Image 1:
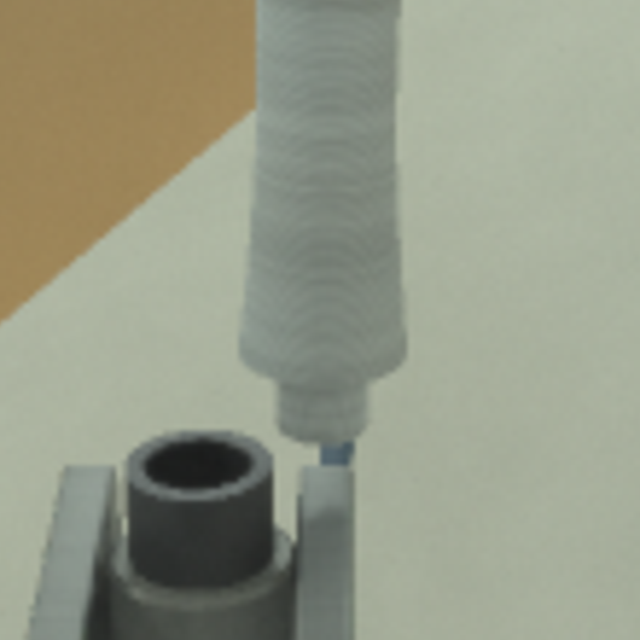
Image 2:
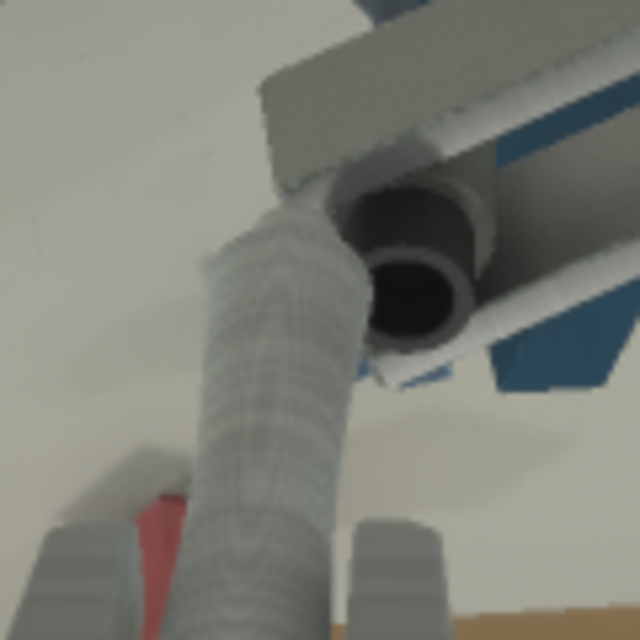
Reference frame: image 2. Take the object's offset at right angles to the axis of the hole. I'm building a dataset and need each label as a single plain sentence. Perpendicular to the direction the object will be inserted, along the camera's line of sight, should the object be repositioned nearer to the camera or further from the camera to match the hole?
It should be repositioned further from the camera.
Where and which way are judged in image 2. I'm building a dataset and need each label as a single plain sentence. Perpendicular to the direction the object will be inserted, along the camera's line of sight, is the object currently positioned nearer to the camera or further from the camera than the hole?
It is positioned nearer to the camera.
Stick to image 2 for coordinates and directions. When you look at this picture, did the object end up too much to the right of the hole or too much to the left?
left
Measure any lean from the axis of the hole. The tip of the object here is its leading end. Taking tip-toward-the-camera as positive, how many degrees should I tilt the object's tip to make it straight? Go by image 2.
2 degrees
